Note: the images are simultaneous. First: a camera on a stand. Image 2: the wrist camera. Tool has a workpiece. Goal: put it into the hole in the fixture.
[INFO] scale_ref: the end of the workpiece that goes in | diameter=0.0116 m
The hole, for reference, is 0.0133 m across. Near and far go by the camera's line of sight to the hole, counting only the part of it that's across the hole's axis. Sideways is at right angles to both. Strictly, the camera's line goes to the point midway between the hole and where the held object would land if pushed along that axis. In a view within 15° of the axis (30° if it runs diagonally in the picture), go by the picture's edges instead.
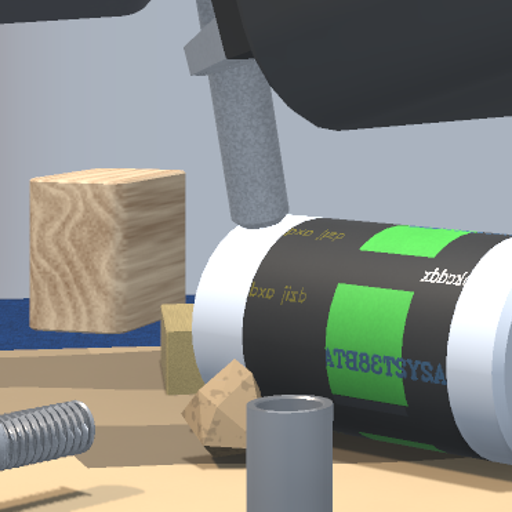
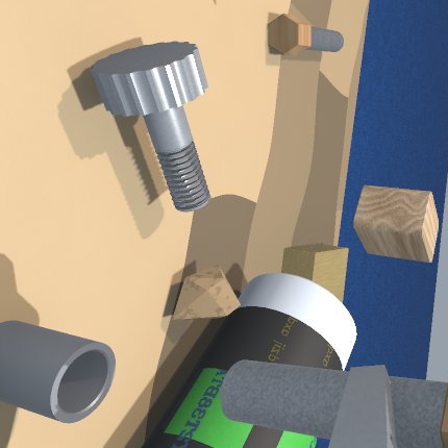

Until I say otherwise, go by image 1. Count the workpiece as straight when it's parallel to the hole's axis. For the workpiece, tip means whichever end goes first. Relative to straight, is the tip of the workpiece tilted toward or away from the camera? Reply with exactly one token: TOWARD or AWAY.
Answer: AWAY
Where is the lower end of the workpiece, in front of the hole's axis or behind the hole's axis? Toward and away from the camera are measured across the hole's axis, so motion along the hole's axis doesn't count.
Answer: Behind
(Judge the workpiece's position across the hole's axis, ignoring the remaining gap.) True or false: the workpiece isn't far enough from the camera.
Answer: False
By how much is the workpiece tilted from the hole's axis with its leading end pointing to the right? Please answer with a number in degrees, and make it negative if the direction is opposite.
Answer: 8
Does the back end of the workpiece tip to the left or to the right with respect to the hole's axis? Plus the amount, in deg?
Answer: Left, 8°
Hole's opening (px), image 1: [289, 403]
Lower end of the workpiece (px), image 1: [261, 221]
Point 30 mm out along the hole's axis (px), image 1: [290, 254]
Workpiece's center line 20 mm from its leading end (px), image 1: [246, 126]
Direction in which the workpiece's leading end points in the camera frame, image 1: [0.10, 0.96, 0.26]
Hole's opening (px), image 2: [85, 381]
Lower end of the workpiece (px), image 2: [234, 388]
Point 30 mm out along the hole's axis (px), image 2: [195, 414]
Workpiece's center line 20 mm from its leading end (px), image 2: [313, 400]
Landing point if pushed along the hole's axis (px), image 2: [102, 353]
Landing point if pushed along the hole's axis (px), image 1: [260, 400]
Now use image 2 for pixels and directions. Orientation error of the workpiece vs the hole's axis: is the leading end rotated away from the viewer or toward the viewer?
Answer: Away
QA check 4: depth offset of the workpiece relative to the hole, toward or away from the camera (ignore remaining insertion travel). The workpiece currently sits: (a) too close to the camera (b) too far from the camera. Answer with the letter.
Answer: b
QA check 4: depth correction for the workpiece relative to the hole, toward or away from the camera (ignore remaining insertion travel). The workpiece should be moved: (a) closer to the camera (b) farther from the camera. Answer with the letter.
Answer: a
